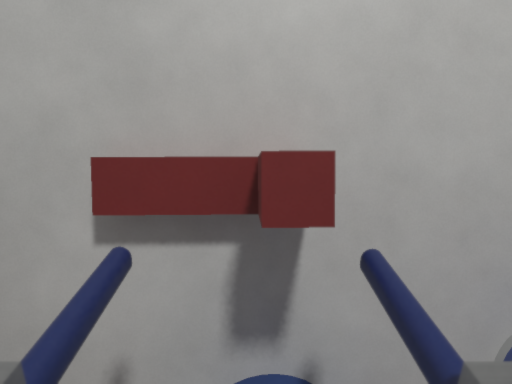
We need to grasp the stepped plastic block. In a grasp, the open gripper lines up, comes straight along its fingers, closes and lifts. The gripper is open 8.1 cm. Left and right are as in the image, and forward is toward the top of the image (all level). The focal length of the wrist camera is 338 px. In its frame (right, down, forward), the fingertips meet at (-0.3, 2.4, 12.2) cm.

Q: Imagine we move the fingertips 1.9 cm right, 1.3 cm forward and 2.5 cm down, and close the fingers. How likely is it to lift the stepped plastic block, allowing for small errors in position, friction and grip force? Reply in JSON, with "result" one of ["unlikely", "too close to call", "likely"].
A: {"result": "likely"}
